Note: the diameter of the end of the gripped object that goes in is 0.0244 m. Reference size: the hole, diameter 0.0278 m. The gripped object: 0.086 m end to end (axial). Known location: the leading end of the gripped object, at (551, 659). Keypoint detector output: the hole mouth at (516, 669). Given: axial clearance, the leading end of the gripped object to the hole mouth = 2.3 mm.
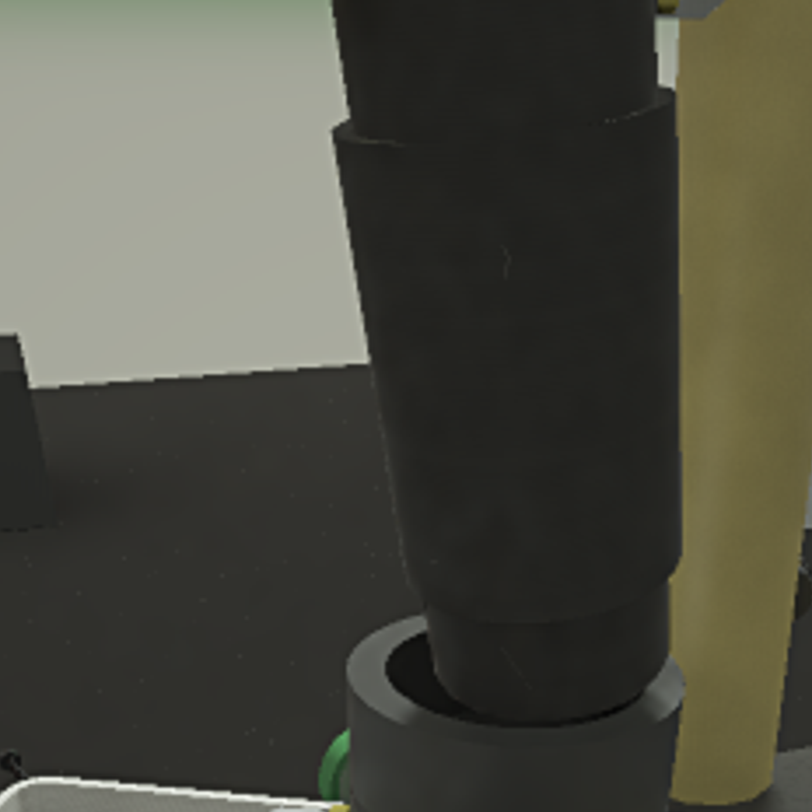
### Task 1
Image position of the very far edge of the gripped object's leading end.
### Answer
(552, 607)
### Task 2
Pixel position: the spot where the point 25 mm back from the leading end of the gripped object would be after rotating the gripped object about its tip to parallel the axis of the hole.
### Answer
(569, 409)
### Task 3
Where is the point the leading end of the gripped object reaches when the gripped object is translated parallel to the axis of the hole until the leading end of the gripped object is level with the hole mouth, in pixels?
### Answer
(550, 679)
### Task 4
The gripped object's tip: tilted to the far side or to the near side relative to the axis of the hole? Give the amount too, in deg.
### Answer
7° to the far side
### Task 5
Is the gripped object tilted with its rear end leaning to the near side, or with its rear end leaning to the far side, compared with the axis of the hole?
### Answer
Near side
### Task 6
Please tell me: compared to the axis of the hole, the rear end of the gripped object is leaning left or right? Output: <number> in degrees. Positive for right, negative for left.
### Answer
-8
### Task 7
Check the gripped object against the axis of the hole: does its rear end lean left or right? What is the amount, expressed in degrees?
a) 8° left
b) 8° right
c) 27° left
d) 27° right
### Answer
a
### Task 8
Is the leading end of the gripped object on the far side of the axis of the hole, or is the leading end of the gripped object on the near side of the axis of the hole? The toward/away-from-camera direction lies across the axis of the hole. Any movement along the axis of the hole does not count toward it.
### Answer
Near side
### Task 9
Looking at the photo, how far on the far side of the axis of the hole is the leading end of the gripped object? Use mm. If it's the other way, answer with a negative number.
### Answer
-2.2
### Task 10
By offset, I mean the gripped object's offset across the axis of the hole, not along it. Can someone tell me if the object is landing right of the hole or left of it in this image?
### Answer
It's landing right of it.
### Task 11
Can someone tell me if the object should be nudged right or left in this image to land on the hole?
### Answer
It should be nudged left.
